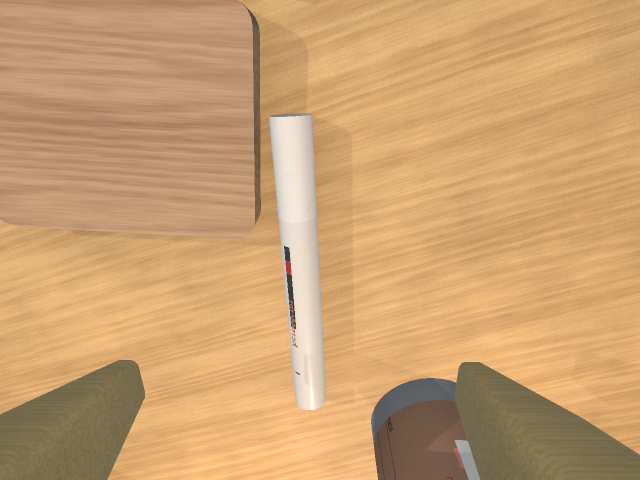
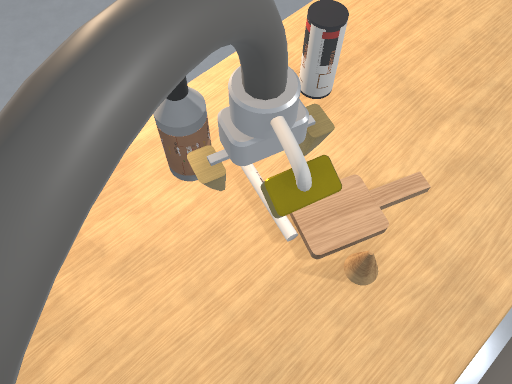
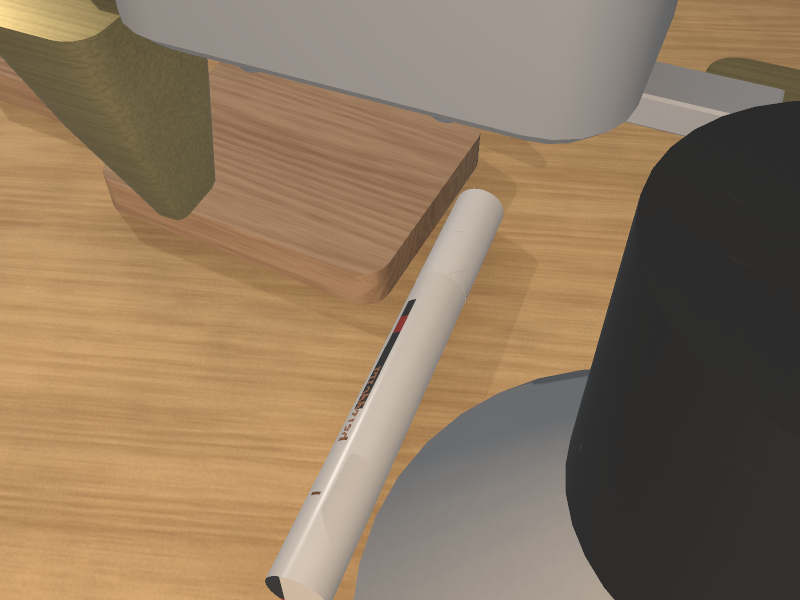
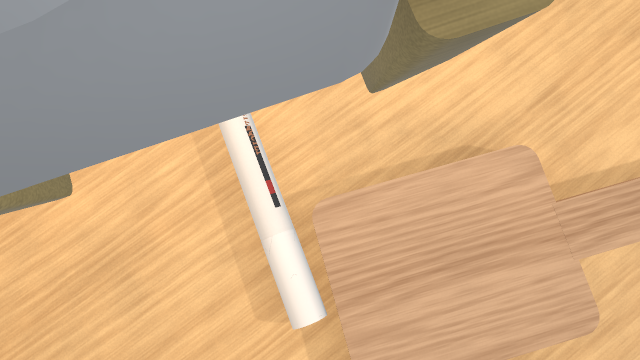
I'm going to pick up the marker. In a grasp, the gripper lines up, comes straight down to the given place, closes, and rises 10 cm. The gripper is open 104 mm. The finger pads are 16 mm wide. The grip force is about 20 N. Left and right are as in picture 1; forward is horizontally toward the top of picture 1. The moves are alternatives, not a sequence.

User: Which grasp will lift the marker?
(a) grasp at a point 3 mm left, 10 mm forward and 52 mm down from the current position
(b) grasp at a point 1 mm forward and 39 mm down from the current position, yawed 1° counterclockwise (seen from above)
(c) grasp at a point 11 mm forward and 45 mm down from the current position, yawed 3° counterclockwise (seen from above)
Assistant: (a)
